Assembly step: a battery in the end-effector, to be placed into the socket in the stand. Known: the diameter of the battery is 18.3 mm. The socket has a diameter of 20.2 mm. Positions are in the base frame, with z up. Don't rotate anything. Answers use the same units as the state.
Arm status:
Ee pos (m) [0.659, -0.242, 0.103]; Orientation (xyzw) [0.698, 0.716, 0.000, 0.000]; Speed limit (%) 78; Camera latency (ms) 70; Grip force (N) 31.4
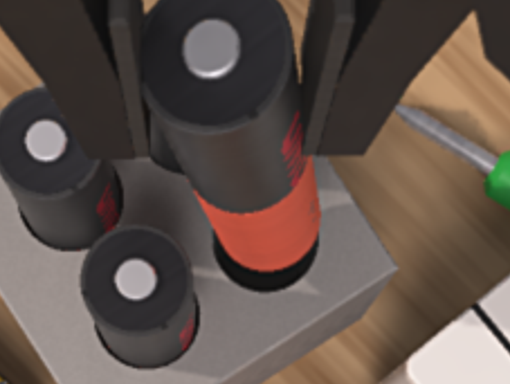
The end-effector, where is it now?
[0.659, -0.242, 0.103]

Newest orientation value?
[0.698, 0.716, 0.000, 0.000]
